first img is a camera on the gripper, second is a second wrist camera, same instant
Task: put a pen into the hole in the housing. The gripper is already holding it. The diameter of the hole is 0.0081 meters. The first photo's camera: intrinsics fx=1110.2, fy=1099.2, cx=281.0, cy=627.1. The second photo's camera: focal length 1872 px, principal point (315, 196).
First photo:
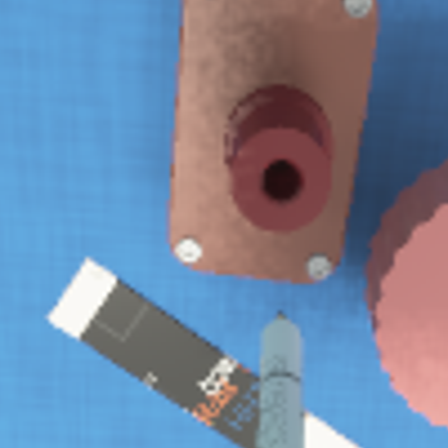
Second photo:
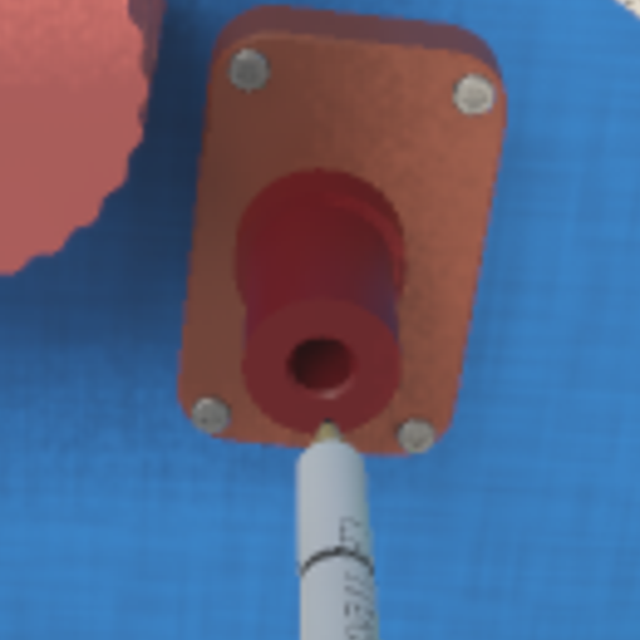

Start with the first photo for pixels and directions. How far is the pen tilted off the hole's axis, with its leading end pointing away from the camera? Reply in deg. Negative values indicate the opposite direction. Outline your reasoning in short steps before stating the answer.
If it were straight, the pen would be seen about 20° from end-on
It's seen about 24° from end-on
Its back end leans 24 - 20 = 4° farther from the camera, so its leading end points closer to the camera
Final answer: -4

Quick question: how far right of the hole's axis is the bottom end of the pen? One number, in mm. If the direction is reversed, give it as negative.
-1.3

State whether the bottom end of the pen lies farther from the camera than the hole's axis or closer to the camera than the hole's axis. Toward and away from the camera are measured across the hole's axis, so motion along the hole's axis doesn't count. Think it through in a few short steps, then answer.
The first photo: leading end at (281, 313), hole at (280, 181)
The second photo: leading end at (328, 420), hole at (321, 368)
Let g be the gap along the axis, d the offset away from the first photo's camera, and s the offset to the right in the first photo
s ≈ -1.3 mm
In the first photo it looks 22.8 mm out along the axis: 0.24 g + 0.97 d + 0.01 s = 22.8
In the second photo it looks 5.6 mm out along the axis: 0.52 g - 0.85 d + 0.04 s = 5.6
Solving: g = 35.1 mm, d = 14.8 mm
Final answer: farther

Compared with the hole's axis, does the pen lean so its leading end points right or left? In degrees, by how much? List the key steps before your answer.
Leading end at (281, 313)
30 mm back along its center line: (281, 389)
If it were straight, that would be at (284, 377)
The difference has a component of 3.8 px left
At about 6.09 px/mm, that's 3.8 / 6.09 = 0.6 mm
Its back end leans asin(0.6 / 30) = 1° that way, so its leading end points right
Final answer: 1 degree right

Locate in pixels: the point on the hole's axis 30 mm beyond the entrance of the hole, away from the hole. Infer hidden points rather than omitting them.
(283, 223)

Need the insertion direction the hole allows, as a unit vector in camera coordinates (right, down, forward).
[-0.02, -0.59, 0.81]

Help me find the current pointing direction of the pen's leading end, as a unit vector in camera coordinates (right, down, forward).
[0.00, -0.64, 0.77]

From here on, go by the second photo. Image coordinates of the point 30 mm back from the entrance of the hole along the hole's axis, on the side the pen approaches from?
(323, 504)

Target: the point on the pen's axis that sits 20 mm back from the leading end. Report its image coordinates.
(333, 518)

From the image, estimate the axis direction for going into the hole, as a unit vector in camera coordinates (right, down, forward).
[0.00, -0.44, 0.90]

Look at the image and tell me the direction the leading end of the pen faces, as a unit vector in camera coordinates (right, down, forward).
[-0.02, -0.38, 0.93]

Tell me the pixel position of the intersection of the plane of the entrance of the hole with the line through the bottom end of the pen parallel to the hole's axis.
(325, 266)

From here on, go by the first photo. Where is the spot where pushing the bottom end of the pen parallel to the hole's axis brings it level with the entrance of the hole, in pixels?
(278, 254)

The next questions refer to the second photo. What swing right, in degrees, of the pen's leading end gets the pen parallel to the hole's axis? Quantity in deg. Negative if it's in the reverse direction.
1
